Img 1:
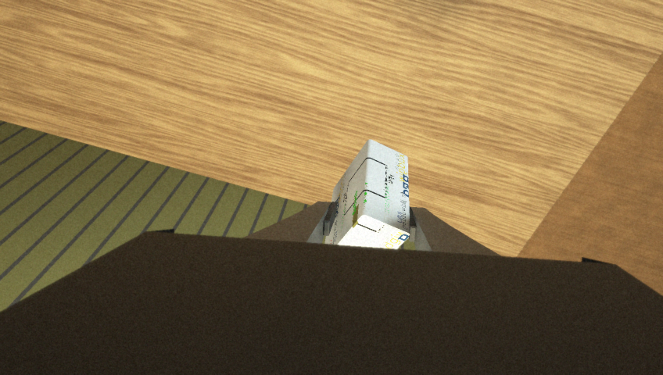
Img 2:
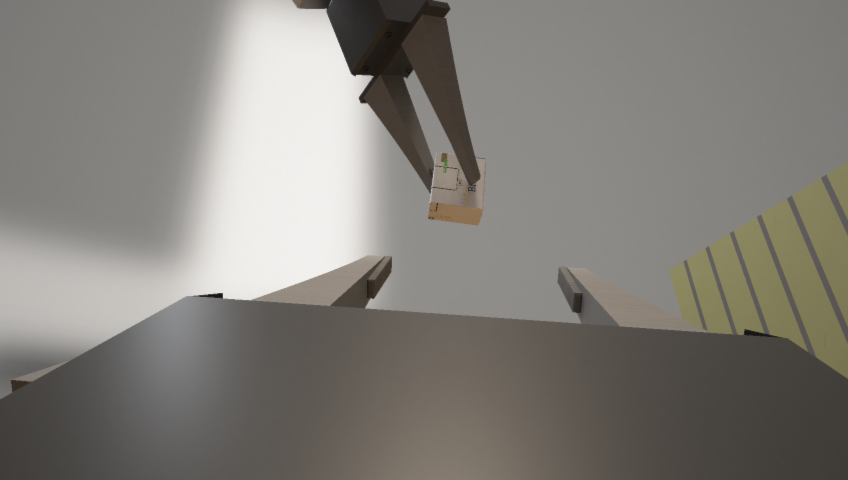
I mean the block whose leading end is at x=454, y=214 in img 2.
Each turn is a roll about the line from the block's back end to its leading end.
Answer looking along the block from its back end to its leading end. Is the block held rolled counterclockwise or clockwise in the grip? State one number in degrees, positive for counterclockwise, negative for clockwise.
-27.1
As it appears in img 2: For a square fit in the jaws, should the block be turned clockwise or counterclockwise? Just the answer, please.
Clockwise
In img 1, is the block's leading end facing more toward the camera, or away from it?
Away
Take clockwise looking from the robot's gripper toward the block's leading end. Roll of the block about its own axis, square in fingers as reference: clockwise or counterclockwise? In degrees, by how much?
Clockwise, 27.1°
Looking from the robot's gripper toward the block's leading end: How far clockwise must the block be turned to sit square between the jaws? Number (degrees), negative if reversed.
-27.1
